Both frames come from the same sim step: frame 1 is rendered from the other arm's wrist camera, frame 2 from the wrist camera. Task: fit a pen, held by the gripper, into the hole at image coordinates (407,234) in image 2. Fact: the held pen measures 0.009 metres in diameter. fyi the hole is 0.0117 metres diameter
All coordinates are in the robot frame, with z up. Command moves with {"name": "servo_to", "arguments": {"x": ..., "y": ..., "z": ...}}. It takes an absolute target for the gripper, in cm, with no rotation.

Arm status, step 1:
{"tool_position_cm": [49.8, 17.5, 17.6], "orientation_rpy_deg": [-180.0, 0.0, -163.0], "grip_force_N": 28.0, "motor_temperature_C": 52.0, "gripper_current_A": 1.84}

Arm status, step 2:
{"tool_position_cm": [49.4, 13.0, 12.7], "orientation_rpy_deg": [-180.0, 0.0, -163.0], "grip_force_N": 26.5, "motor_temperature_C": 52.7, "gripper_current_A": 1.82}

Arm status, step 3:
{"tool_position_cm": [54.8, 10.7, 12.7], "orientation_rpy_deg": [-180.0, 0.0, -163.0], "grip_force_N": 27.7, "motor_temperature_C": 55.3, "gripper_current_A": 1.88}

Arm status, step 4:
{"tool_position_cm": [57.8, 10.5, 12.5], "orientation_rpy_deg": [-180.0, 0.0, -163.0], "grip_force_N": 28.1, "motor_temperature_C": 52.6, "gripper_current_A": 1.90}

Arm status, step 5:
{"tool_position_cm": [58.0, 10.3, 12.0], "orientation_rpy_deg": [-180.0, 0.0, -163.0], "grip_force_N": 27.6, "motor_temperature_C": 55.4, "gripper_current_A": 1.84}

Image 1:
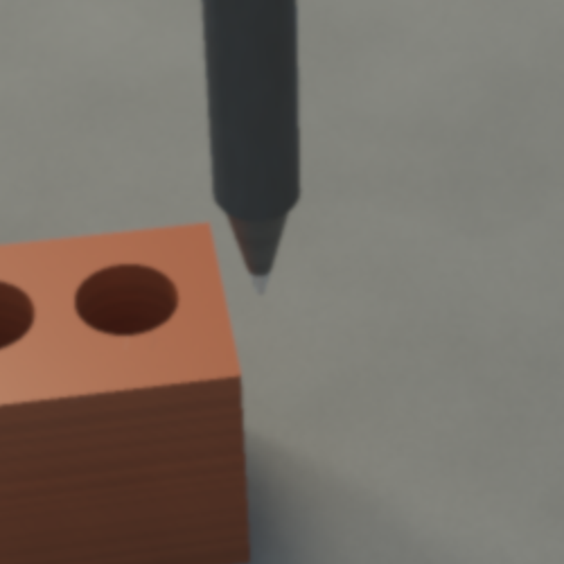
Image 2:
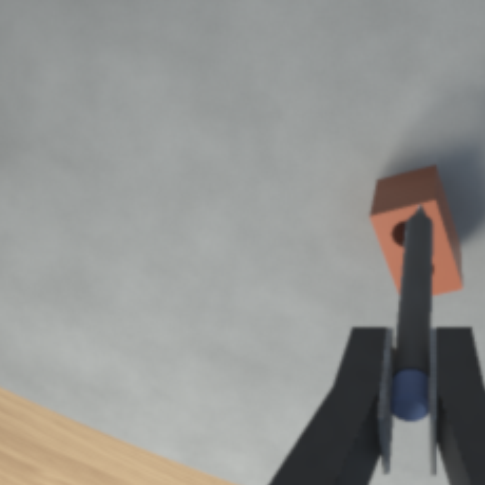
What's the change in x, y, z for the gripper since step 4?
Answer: [0.2, -0.2, -0.5]
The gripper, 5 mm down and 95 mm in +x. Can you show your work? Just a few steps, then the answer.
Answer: Now at [58.0, 10.3, 12.0]
Move by [9.5, 0.0, -0.5]
x: 58.0 + 9.5 = 67.5
y: 10.3 + 0.0 = 10.3
z: 12.0 - 0.5 = 11.5
Final answer: {"name": "servo_to", "arguments": {"x": 67.5, "y": 10.3, "z": 11.5}}
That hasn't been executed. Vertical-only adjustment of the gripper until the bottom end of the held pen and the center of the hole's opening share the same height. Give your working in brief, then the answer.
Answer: Now at [58.0, 10.3, 12.0]
Move by [0.0, 0.0, -0.8]
x: 58.0 + 0.0 = 58.0
y: 10.3 + 0.0 = 10.3
z: 12.0 - 0.8 = 11.2
Final answer: {"name": "servo_to", "arguments": {"x": 58.0, "y": 10.3, "z": 11.2}}
